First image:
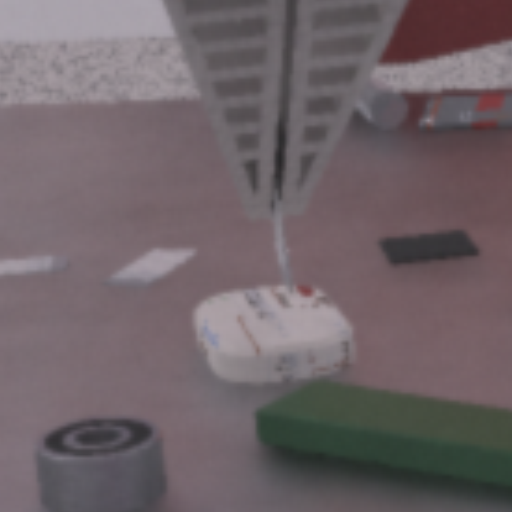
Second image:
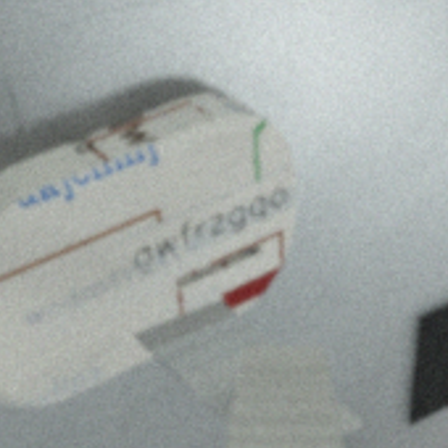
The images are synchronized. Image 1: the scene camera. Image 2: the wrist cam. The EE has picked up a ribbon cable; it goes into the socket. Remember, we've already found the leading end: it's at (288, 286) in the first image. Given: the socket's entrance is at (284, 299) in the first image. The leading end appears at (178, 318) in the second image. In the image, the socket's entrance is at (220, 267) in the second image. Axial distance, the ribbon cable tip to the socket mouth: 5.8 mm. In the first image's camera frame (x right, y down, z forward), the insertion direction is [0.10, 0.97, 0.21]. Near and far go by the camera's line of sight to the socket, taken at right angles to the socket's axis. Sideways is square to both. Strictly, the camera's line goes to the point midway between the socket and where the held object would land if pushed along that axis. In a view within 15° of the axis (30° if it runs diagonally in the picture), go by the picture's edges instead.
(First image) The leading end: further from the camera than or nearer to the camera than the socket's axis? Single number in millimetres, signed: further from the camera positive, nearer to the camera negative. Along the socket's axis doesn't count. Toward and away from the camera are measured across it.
-10.2

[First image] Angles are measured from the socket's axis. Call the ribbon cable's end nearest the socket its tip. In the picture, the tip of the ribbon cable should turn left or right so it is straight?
left

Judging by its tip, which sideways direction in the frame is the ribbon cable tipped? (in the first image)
Right

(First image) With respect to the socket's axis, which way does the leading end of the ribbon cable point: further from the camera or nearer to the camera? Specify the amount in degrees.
Further, 3°

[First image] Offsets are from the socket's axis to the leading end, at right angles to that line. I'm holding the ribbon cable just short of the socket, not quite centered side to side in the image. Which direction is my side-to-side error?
Rightward.

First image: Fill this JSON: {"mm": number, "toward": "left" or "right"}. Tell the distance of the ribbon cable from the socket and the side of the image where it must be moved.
{"mm": 1.0, "toward": "left"}
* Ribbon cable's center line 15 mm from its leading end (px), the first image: (277, 221)
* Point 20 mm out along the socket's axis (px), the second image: (321, 349)
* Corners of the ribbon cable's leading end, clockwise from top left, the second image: (134, 333), (219, 299), (220, 304), (135, 339)
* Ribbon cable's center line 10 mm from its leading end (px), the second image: (223, 359)
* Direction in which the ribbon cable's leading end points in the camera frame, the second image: [-0.56, -0.47, 0.68]
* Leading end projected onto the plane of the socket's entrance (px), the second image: (150, 294)
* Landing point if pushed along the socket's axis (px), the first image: (290, 312)

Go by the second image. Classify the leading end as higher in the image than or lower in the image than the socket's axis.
Lower
